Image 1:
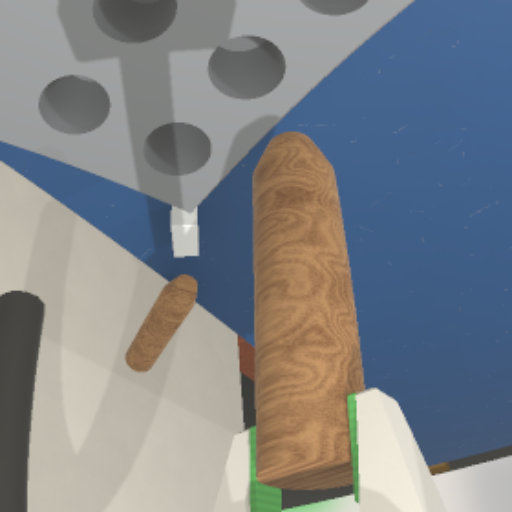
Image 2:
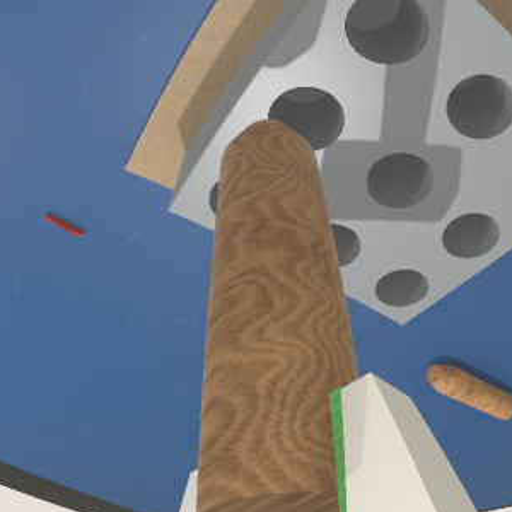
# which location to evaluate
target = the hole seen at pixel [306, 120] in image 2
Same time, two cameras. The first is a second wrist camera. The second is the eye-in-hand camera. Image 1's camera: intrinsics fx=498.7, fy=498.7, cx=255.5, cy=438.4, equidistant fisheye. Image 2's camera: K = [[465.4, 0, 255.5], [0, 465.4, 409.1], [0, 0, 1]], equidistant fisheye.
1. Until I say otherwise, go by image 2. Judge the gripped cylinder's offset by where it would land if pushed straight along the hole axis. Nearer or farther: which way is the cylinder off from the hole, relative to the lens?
Nearer
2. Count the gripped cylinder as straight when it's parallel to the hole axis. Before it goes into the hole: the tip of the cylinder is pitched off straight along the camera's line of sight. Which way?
Away from the lens
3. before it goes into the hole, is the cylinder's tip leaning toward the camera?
no
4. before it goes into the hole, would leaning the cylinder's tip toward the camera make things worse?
no
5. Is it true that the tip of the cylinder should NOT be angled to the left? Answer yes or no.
yes
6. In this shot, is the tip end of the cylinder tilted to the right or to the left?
It's tilted to the left.
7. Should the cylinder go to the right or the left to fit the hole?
It should go to the right.
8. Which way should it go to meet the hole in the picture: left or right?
Right
